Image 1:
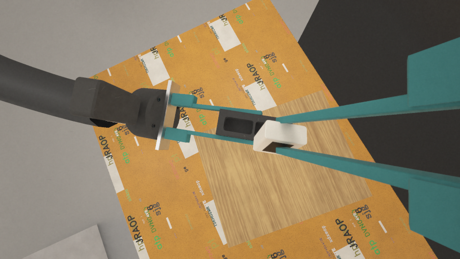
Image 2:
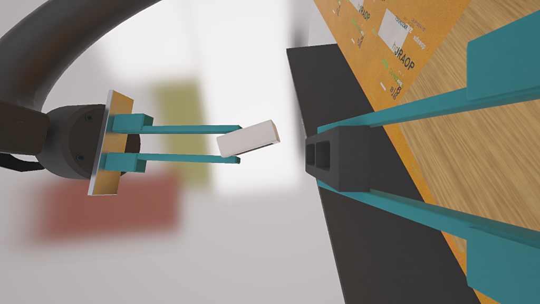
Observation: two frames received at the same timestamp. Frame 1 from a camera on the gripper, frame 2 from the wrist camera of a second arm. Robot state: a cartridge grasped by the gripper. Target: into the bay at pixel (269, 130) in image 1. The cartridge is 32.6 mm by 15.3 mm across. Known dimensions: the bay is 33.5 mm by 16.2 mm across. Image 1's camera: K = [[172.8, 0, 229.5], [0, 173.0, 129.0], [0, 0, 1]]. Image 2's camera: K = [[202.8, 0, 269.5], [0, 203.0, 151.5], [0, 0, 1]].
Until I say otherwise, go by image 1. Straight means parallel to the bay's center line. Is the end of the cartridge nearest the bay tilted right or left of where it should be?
left
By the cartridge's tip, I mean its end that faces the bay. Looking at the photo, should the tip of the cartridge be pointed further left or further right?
It should be pointed further right.
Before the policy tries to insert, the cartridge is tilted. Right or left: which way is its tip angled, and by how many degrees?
Left, 8.8 degrees
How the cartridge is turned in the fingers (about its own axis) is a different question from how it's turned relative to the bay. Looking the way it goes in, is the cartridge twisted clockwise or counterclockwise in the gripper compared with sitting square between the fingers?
It's twisted clockwise in the gripper.
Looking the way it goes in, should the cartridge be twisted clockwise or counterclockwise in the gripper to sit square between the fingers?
It should be twisted counterclockwise in the gripper.
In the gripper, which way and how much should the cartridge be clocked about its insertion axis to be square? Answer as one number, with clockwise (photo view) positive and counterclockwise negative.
-10.0°
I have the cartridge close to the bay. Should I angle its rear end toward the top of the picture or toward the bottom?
Bottom
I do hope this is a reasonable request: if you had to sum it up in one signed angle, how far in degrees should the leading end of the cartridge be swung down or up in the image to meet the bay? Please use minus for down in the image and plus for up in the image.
+15.7°
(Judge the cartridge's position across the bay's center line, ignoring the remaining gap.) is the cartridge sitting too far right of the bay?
no
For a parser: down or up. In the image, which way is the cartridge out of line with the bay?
down
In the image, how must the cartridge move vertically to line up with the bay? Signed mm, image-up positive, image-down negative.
+16.5 mm
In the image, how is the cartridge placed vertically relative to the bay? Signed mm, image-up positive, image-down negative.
-16.5 mm
